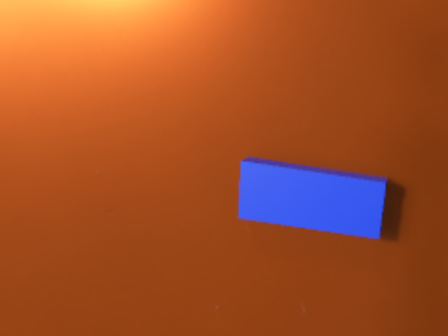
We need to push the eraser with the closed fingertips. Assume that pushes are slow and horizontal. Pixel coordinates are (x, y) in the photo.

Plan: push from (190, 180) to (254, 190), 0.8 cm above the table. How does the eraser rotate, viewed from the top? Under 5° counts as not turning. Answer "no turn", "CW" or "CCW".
no turn

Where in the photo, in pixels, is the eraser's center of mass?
(313, 197)

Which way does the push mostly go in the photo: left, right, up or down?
right
